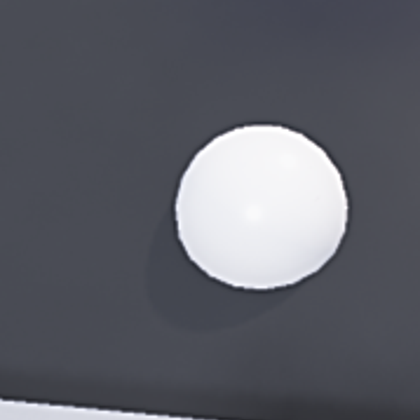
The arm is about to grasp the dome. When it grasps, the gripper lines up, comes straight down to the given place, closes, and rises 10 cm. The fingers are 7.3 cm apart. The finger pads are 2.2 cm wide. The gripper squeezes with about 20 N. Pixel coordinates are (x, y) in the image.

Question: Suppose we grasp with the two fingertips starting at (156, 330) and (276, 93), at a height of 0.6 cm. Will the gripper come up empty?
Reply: No.
